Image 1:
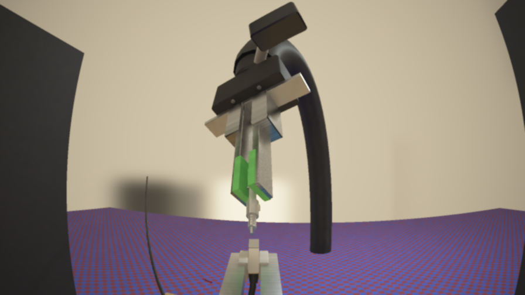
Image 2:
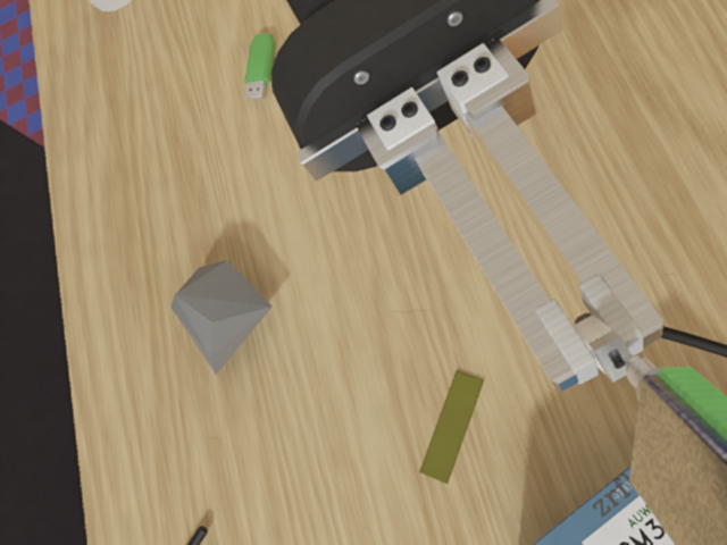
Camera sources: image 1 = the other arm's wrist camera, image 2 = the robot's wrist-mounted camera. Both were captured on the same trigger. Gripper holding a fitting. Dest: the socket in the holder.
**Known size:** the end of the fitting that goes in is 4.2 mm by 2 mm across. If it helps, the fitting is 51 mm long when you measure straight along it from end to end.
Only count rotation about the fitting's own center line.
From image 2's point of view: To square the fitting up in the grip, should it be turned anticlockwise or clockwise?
clockwise

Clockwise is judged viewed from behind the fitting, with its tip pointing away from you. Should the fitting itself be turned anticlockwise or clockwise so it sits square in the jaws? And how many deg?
clockwise, 23.8°
